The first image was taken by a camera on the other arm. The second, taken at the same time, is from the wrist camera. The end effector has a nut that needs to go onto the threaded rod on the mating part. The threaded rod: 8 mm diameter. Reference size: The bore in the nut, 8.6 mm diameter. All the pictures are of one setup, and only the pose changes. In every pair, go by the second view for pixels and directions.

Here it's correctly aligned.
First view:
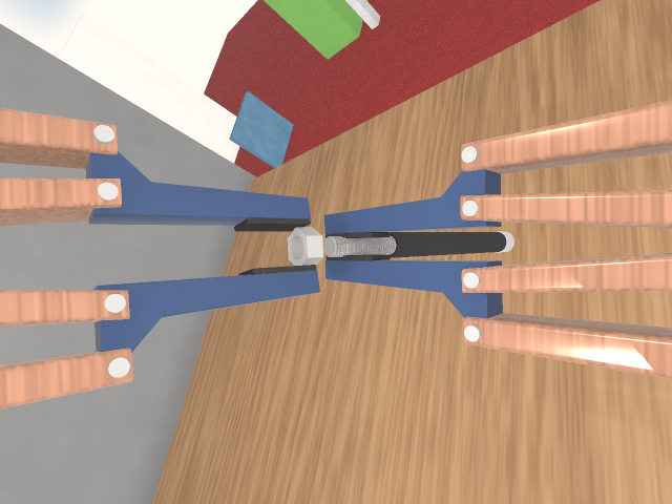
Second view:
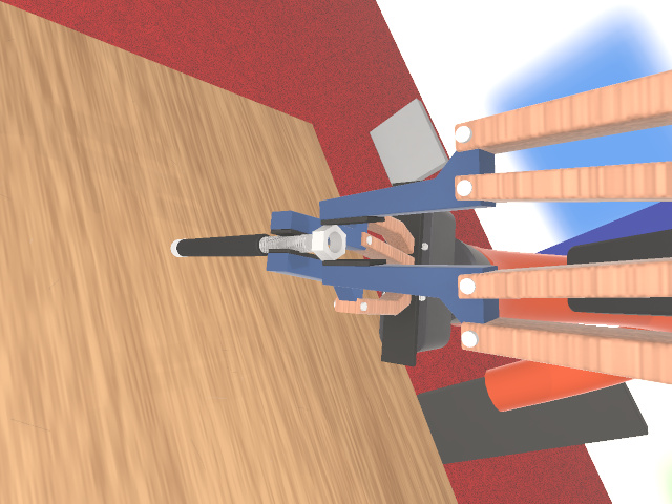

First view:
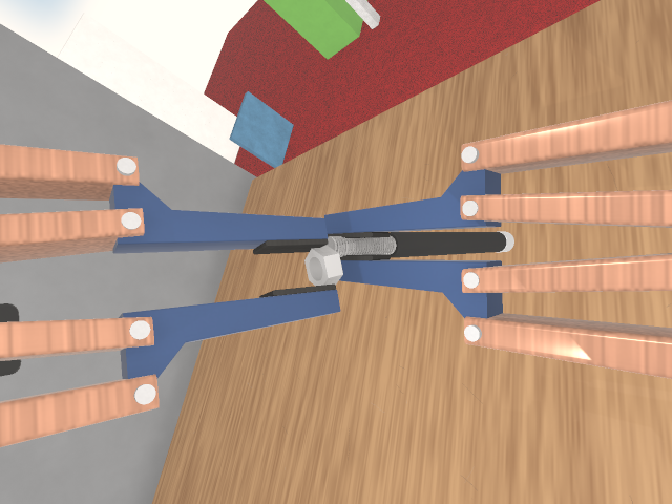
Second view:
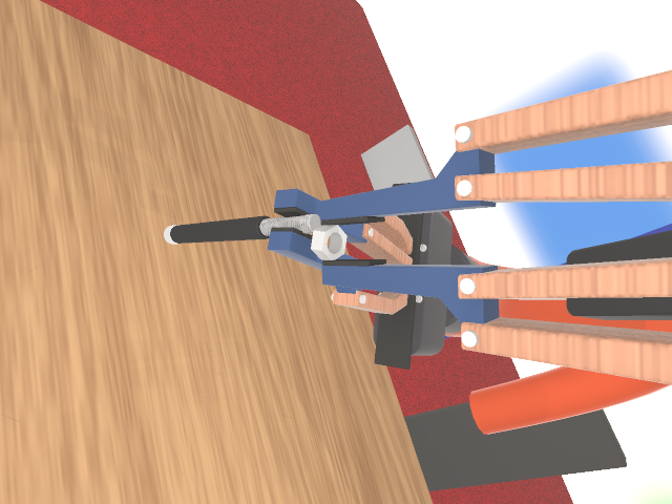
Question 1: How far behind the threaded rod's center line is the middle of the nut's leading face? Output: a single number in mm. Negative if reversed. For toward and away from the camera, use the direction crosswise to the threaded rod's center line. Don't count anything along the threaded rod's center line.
1.7

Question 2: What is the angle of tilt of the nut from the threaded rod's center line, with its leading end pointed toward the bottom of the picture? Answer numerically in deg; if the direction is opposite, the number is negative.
-7

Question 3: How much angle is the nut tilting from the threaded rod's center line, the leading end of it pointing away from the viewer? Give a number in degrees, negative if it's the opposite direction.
3
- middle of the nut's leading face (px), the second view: (323, 241)

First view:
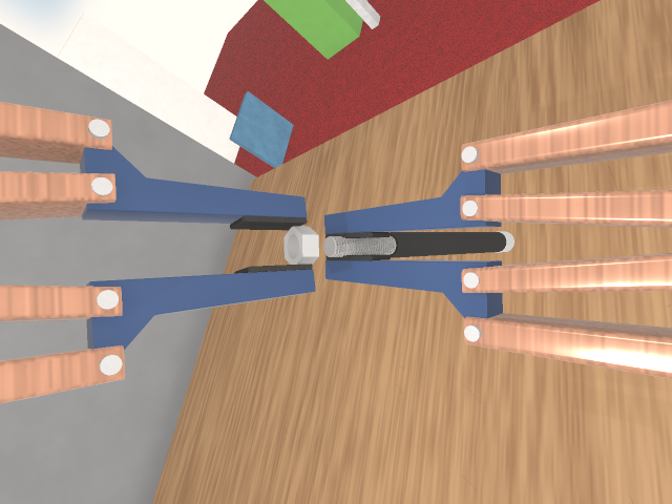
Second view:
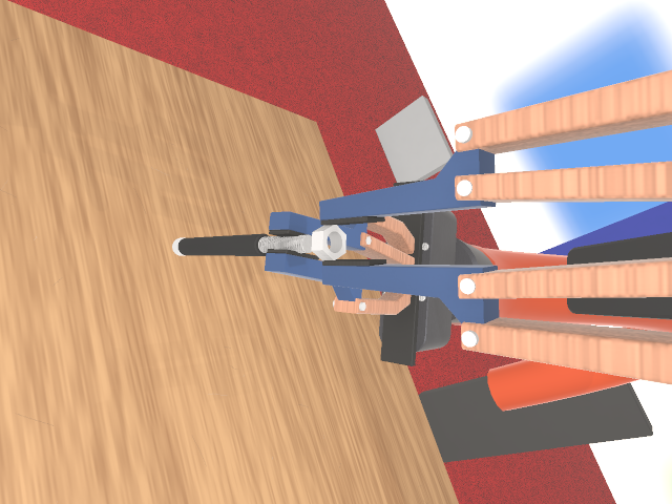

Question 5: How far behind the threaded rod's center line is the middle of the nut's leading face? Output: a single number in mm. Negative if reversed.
0.0

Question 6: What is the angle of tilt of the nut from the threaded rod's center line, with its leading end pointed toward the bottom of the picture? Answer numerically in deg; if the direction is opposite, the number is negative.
2

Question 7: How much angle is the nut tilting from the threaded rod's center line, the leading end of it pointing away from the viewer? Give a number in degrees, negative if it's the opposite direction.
1
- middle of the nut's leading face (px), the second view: (323, 243)

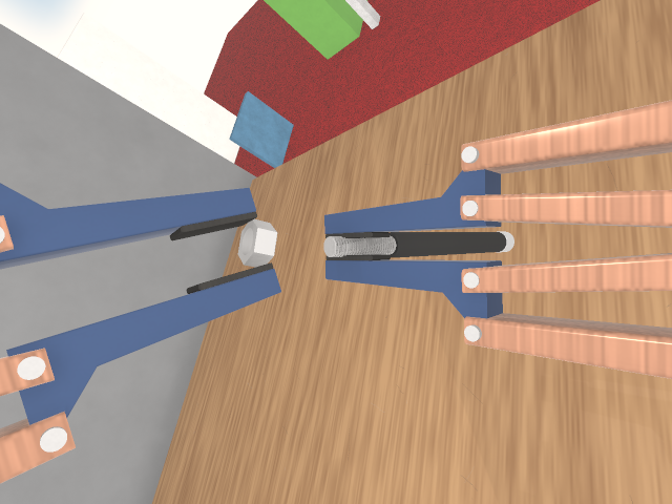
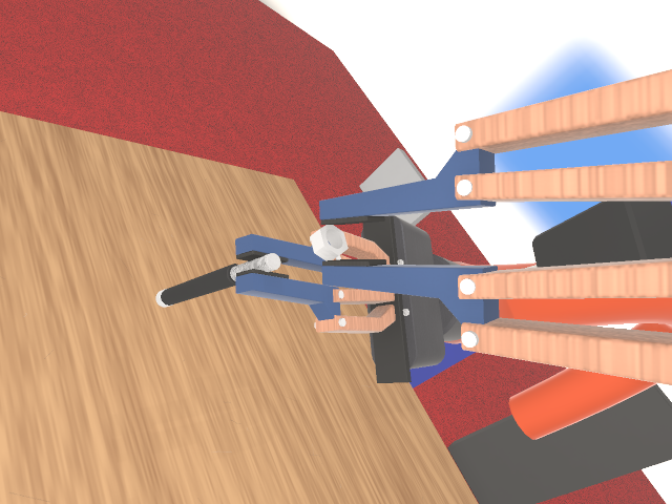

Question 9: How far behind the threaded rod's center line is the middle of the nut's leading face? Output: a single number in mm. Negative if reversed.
4.6

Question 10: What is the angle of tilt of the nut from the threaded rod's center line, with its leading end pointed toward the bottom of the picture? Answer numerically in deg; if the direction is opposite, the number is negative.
13
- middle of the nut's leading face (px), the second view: (323, 246)

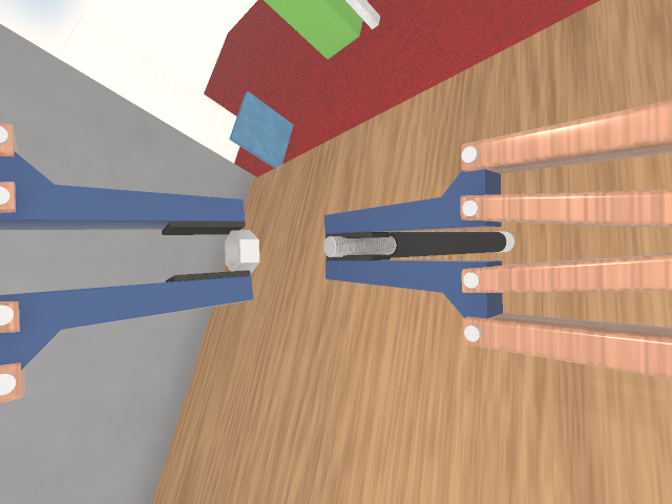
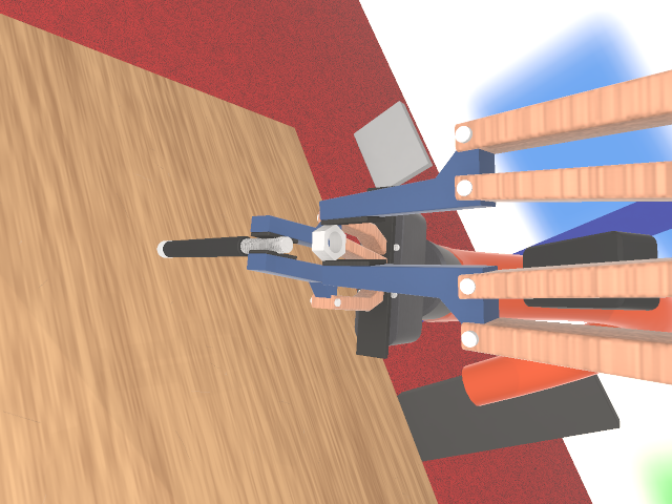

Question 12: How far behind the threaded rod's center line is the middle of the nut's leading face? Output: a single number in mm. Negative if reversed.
-6.3

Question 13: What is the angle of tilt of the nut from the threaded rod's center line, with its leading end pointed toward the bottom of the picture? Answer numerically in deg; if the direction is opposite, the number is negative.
1

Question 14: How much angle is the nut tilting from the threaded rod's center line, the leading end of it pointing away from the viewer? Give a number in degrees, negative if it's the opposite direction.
0
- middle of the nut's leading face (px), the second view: (322, 243)

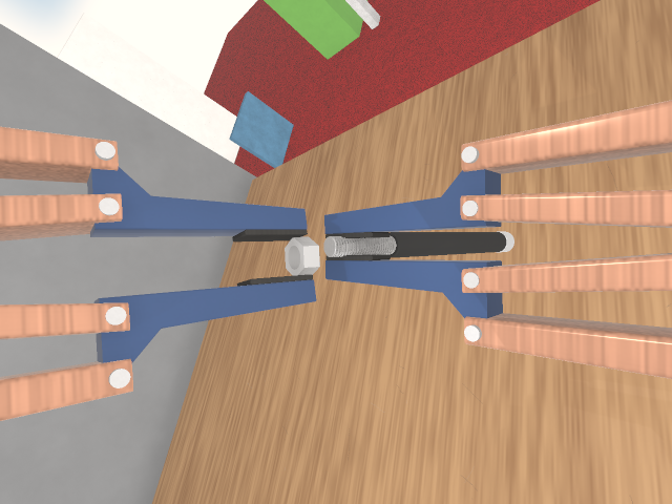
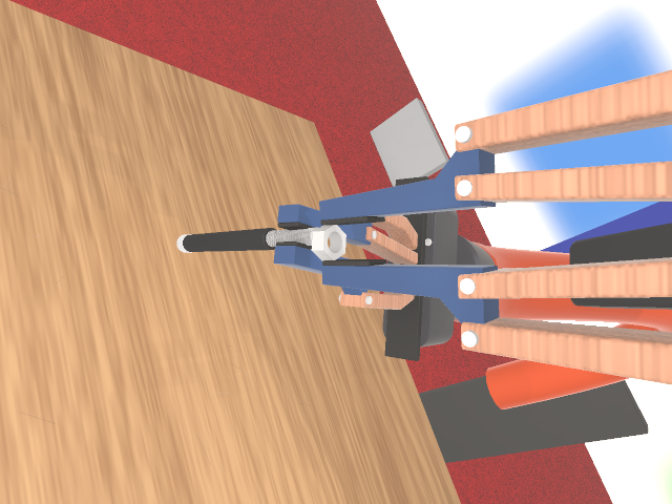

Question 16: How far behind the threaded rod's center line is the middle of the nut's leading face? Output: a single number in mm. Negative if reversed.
-3.7

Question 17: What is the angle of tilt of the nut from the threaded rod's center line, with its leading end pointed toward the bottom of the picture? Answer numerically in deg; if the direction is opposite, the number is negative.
0

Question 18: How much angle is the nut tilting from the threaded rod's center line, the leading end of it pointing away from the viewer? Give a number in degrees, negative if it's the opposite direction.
0
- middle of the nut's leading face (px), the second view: (322, 242)
